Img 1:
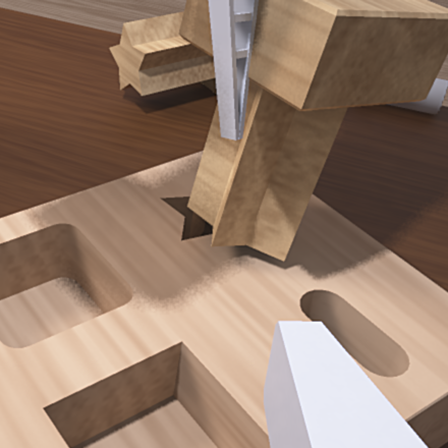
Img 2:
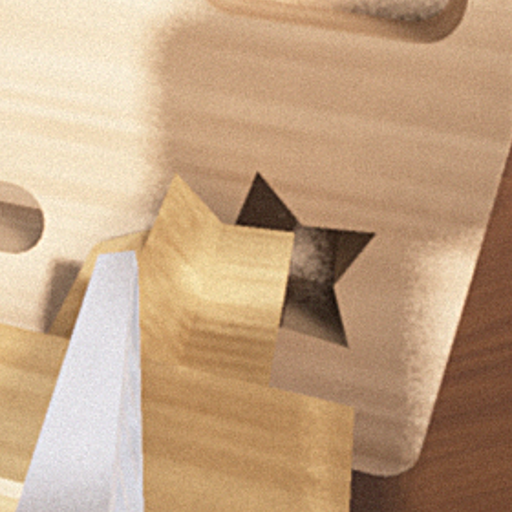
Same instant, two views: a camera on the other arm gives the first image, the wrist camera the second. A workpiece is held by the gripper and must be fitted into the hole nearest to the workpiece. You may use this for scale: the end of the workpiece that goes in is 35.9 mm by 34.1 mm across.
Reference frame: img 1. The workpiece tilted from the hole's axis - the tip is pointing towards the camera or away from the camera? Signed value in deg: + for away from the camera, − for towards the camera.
-8
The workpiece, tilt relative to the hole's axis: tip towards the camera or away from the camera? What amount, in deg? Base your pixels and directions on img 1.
towards, 8°
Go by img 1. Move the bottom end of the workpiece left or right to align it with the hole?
left
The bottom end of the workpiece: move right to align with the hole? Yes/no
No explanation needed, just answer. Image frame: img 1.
no
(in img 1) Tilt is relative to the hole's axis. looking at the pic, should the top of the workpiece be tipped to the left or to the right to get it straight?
left
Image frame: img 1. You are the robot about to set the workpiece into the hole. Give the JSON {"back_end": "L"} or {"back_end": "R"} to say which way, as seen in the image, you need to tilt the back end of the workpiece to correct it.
{"back_end": "L"}
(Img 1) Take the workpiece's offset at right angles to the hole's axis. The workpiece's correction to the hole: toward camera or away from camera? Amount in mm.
Away from camera, 9.1 mm.
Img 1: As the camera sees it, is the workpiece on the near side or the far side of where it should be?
the near side
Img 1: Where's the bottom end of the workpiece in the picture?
(243, 227)
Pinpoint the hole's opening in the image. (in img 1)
(215, 212)
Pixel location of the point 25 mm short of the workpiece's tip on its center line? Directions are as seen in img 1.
(268, 155)
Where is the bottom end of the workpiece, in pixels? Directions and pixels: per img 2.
(196, 266)
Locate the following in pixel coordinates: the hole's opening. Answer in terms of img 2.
(273, 273)
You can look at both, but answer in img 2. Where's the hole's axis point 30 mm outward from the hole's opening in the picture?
(253, 358)
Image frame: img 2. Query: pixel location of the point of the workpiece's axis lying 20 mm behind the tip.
(173, 338)
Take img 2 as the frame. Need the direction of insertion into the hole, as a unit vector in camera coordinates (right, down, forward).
[0.25, -0.35, 0.90]
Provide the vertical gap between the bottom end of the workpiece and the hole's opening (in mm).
3.3 mm
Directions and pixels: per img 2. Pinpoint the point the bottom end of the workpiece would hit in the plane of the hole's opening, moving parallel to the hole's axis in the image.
(199, 259)
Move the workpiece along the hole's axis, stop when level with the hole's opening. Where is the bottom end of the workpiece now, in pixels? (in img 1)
(241, 235)
